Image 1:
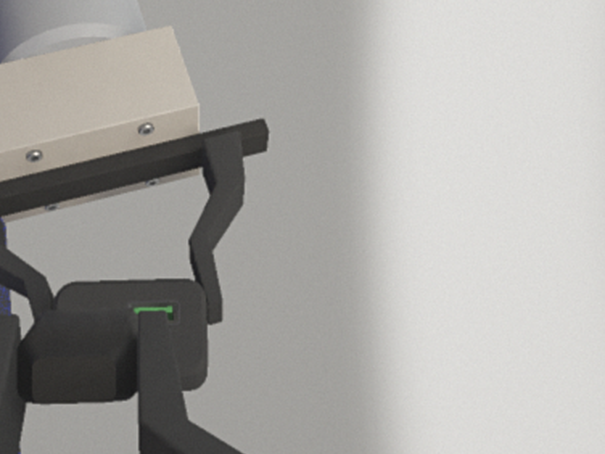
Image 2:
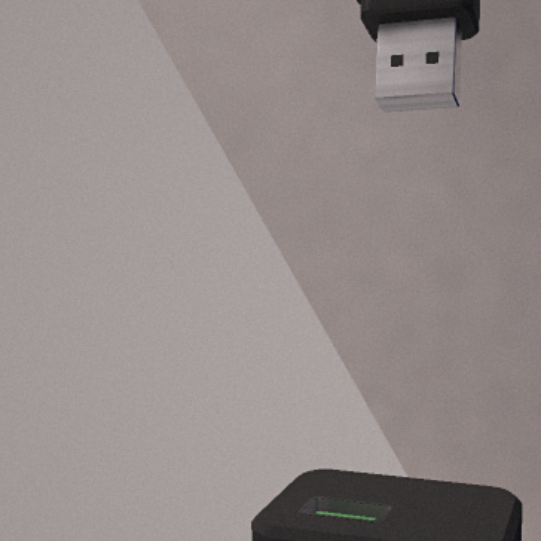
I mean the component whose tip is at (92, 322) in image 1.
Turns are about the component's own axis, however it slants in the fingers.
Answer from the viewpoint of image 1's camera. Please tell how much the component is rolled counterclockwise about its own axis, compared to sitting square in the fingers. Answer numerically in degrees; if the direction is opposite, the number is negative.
0
